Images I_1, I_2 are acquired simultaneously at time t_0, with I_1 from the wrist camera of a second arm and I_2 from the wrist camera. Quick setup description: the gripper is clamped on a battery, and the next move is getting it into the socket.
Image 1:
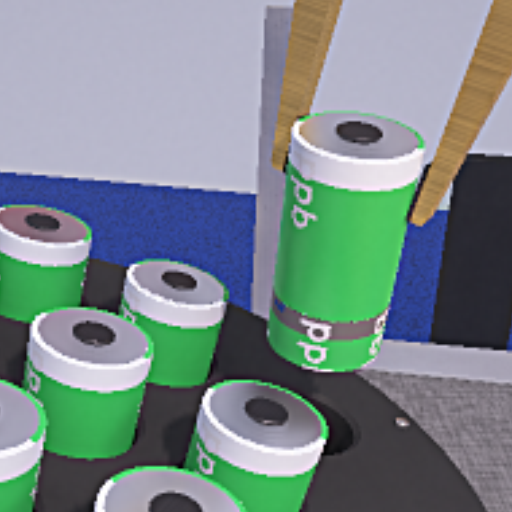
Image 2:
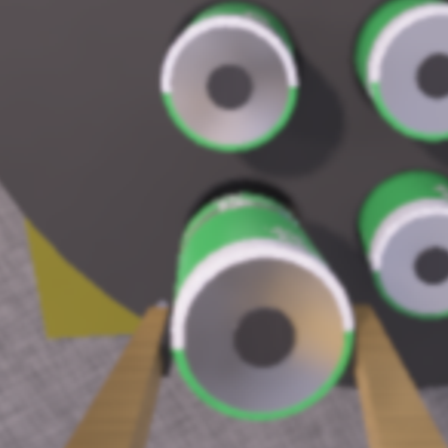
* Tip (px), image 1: [323, 339]
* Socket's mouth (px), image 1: [302, 417]
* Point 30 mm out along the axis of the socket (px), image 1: [331, 336]
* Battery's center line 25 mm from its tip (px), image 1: [336, 263]
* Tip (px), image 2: [243, 257]
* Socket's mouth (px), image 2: [247, 237]
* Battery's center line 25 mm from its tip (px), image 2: [250, 282]
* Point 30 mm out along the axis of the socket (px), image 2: [243, 280]
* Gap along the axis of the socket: 0.0314 m
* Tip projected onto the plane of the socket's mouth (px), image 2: [247, 214]
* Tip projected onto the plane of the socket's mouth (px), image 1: [292, 426]
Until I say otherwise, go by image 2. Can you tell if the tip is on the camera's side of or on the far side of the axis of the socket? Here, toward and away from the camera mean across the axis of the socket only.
Camera's side
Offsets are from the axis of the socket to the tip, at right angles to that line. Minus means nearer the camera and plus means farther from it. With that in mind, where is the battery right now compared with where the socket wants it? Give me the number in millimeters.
-7.5 mm
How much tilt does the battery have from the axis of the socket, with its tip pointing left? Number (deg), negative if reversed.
5
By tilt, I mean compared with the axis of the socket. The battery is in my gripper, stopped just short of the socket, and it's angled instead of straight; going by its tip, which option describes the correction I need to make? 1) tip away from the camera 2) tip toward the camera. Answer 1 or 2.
2
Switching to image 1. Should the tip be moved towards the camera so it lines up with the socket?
No
